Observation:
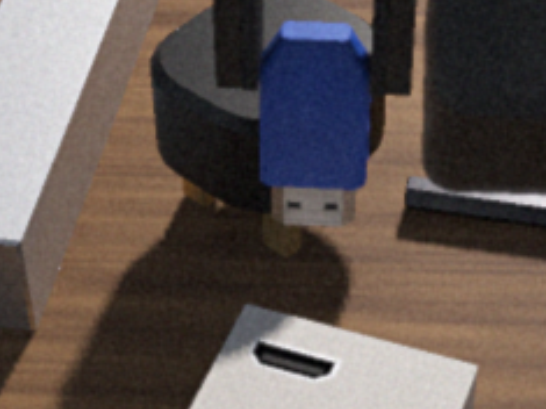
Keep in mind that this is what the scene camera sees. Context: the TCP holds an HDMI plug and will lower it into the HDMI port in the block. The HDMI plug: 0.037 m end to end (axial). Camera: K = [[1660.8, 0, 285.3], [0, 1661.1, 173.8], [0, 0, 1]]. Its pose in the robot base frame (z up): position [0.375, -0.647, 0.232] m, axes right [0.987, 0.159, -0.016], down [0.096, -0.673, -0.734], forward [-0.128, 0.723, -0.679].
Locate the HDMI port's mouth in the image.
[292, 361]
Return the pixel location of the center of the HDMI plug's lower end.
[313, 218]
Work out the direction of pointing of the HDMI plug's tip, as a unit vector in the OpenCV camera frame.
[0.00, 0.81, 0.59]
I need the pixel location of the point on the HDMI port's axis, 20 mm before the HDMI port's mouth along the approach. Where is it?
[290, 281]
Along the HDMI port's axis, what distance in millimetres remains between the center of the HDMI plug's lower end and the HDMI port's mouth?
23.3 mm
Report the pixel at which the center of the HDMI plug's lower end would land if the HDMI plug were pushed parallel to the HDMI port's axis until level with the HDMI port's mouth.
[313, 312]
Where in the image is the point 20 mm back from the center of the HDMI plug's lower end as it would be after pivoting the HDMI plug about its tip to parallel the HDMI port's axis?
[312, 128]
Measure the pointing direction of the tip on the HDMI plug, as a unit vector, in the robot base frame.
[0.00, -0.12, -0.99]
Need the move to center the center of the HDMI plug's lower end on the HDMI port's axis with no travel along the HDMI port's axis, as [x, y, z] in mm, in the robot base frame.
[-2.0, -11.9, 0.0]
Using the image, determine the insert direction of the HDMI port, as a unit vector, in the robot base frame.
[0.00, 0.00, -1.00]
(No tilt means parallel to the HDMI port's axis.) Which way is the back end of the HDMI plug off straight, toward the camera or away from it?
Away from the camera, by 7°.
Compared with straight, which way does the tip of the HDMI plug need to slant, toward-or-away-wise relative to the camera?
Away from the camera
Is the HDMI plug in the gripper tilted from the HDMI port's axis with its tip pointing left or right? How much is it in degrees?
1° left
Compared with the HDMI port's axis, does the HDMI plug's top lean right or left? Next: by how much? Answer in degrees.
1° right
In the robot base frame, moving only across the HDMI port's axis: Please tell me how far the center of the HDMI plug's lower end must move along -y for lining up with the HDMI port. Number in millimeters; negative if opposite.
11.9
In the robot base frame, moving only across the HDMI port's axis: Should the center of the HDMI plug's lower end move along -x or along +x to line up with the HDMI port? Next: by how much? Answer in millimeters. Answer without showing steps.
2.0 mm -x
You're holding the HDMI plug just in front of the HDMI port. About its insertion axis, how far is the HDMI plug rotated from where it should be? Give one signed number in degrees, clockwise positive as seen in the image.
-16°
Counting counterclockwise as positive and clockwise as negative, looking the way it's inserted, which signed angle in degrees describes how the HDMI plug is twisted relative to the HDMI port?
16°
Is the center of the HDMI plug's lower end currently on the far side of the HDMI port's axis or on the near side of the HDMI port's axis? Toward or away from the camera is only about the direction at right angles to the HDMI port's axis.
Far side
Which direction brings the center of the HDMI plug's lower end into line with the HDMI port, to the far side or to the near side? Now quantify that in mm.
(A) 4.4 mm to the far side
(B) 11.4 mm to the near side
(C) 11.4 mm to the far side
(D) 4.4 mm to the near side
B
